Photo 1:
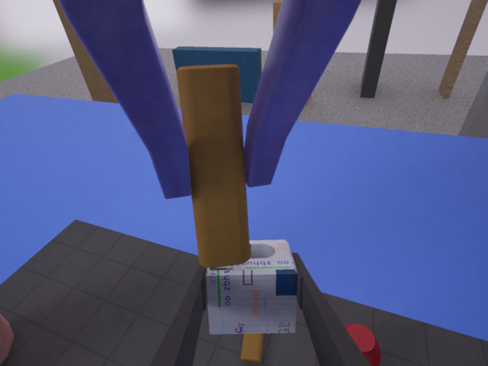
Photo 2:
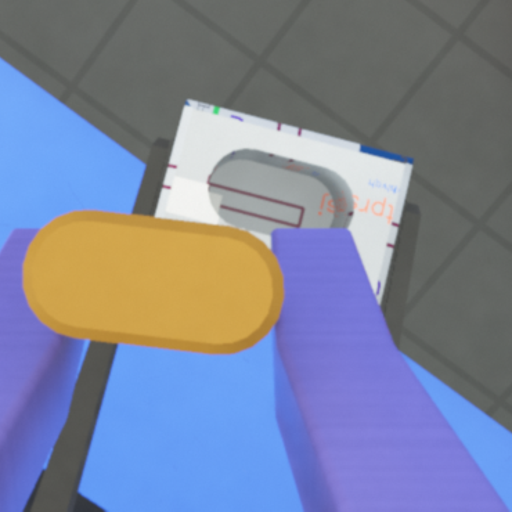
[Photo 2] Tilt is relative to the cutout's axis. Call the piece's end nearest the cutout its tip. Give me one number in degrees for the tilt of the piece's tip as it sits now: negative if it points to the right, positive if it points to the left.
-2.4°
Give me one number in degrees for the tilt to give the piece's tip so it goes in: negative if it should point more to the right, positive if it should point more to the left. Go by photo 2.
+2.4°
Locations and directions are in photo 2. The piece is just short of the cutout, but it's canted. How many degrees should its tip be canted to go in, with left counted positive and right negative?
+2.4°
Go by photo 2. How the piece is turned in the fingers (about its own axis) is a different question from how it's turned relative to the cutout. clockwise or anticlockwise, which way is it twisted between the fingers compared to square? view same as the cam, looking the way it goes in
clockwise
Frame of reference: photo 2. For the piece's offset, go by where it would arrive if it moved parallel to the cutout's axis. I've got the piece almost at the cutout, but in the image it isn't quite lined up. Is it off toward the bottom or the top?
bottom
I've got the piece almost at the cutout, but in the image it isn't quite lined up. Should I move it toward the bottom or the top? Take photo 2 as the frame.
top
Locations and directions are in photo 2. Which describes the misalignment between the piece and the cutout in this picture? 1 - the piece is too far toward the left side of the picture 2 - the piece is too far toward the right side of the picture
1
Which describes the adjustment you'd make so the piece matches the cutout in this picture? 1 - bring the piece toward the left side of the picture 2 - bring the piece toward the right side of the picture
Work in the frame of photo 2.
2
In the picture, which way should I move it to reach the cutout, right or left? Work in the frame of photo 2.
right
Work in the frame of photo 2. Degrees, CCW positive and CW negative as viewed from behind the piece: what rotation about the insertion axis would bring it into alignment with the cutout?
-7.7°
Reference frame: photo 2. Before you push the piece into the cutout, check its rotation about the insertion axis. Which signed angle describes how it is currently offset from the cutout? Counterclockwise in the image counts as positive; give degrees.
+7.7°
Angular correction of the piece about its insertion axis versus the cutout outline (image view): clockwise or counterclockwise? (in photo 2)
clockwise
